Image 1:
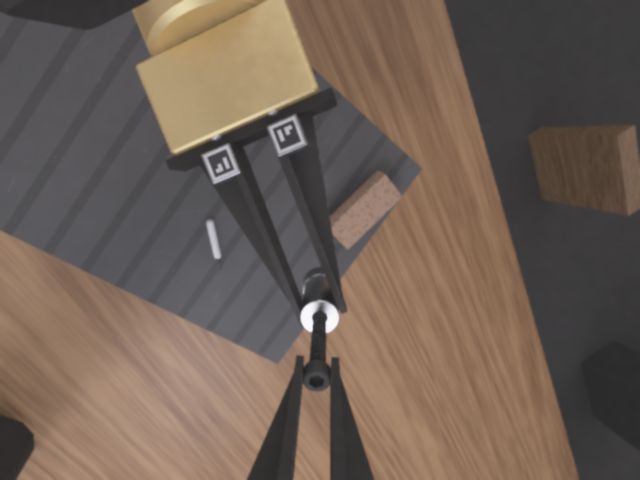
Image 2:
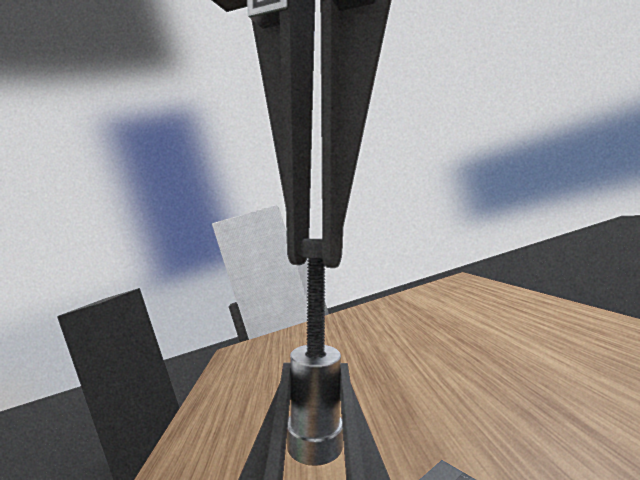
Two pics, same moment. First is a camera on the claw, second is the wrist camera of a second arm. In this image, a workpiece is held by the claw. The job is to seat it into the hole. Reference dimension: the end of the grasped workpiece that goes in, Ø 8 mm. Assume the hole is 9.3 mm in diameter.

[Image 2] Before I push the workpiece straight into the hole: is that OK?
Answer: Yes. It's lined up and straight, so slide it straight in.
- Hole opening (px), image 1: (319, 317)
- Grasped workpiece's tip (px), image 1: (319, 318)
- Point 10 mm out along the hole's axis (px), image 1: (319, 328)
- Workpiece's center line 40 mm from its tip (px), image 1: (317, 367)
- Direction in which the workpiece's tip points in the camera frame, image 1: [0.03, -0.35, 0.94]
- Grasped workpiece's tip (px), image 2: (315, 353)
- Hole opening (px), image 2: (315, 353)
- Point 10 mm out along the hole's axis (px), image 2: (315, 331)
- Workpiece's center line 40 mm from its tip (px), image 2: (316, 261)
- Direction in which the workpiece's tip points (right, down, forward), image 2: [-0.01, 0.99, 0.10]
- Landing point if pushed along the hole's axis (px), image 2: (315, 353)
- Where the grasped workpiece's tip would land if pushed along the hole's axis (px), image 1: (319, 317)
